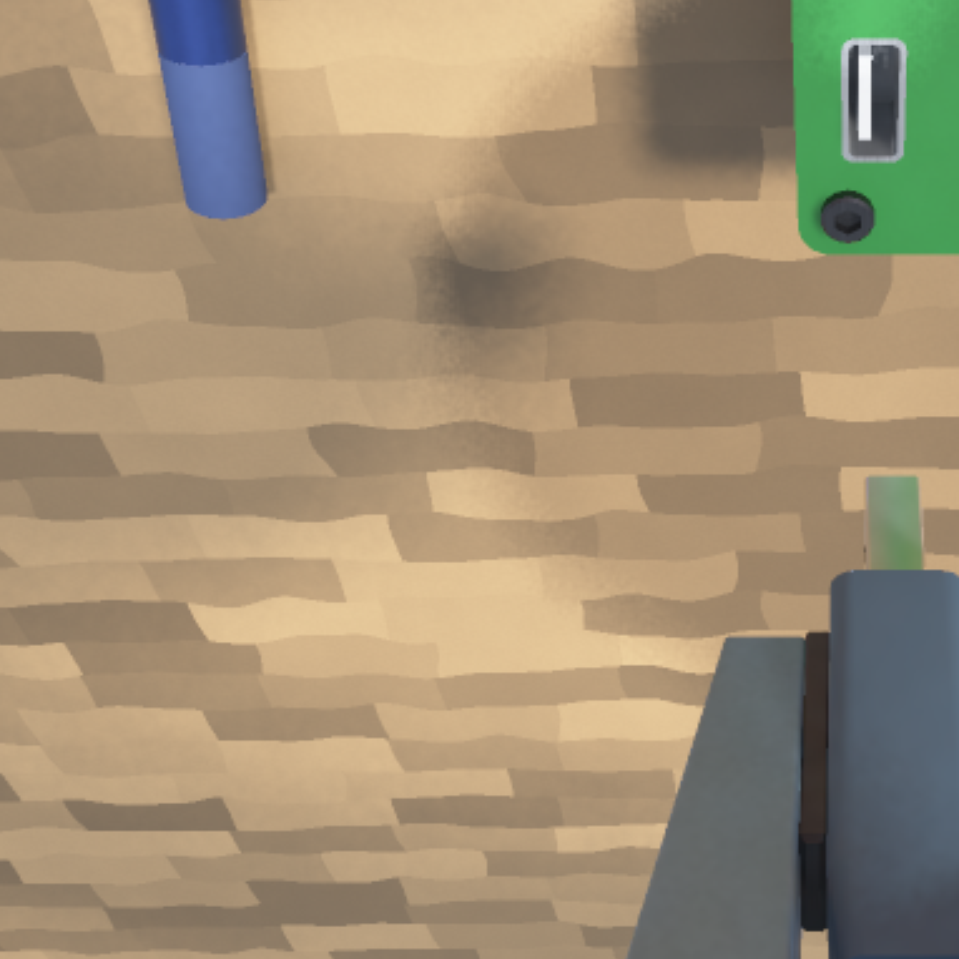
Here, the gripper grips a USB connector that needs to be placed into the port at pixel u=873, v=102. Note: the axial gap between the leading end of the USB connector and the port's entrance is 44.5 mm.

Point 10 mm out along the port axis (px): [875, 150]
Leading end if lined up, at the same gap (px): [882, 375]

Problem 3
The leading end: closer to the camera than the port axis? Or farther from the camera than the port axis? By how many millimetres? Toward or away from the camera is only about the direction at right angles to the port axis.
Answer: 16.4 mm farther

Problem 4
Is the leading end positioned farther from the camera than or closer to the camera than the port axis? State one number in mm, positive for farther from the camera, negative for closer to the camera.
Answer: 16.4
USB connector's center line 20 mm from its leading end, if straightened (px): [898, 726]
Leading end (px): [891, 525]
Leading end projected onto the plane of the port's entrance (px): [880, 235]

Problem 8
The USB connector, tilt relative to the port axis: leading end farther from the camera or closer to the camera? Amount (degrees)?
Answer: 0°

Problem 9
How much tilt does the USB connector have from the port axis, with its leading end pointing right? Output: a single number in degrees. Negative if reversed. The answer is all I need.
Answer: 0

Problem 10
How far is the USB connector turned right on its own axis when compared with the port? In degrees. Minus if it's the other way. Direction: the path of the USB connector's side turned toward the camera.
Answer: 0
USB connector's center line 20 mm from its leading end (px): [898, 726]
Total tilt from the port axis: 0°
